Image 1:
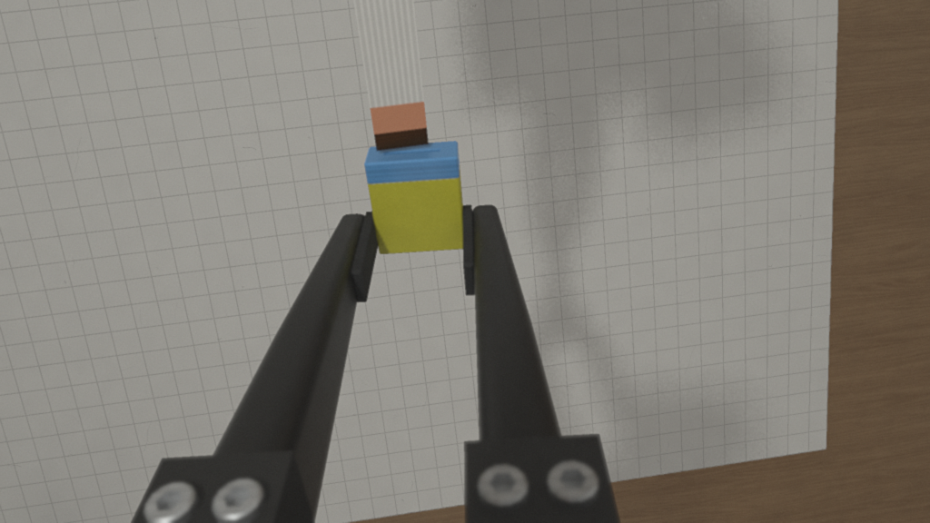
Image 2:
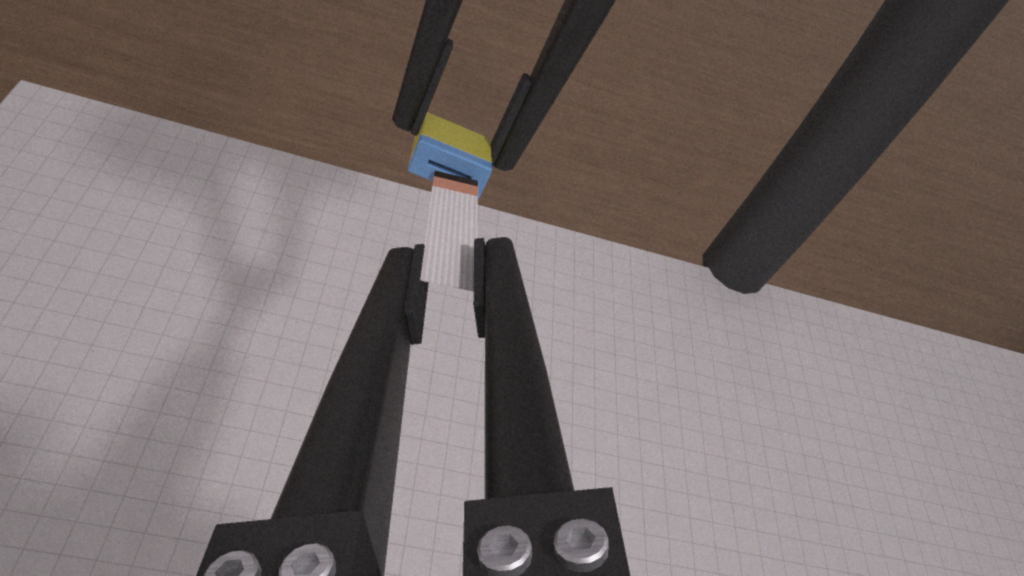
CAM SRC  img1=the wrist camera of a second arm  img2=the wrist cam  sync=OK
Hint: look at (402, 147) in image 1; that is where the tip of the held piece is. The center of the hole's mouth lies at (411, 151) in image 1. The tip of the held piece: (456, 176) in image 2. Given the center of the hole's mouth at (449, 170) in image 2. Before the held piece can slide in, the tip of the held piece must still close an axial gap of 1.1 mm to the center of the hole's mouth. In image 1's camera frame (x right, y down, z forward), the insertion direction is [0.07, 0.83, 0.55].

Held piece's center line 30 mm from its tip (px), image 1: (384, 8)
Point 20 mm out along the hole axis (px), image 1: (400, 63)
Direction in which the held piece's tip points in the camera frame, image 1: [0.07, 0.83, 0.55]
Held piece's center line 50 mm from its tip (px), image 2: (449, 270)
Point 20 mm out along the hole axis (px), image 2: (447, 202)
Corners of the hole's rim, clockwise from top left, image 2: (428, 160), (472, 177), (470, 181), (427, 164)
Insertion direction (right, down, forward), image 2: [-0.04, -0.53, 0.85]
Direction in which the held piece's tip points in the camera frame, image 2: [-0.04, -0.52, 0.85]
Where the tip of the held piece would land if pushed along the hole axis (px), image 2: (456, 174)
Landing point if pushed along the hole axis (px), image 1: (403, 151)
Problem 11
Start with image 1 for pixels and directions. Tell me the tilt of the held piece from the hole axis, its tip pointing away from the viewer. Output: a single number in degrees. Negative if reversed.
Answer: 0
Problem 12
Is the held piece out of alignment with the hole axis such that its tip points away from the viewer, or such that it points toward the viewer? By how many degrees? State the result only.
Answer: 0°
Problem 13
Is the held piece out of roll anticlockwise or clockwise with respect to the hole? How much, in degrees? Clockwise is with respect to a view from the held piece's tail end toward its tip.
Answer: Anticlockwise, 9°
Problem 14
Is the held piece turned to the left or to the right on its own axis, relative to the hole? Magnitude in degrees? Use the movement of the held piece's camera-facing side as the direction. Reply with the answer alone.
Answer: Right, 9°
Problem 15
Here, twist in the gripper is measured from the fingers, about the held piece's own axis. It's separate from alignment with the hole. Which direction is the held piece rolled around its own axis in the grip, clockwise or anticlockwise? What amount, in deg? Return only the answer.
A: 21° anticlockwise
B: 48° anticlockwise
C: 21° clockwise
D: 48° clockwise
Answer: C
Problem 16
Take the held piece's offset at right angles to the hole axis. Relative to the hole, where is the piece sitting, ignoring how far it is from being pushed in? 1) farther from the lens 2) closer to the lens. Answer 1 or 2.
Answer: 1
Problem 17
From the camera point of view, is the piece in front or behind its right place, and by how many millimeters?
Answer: Behind, 1 mm
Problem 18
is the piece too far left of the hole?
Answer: yes
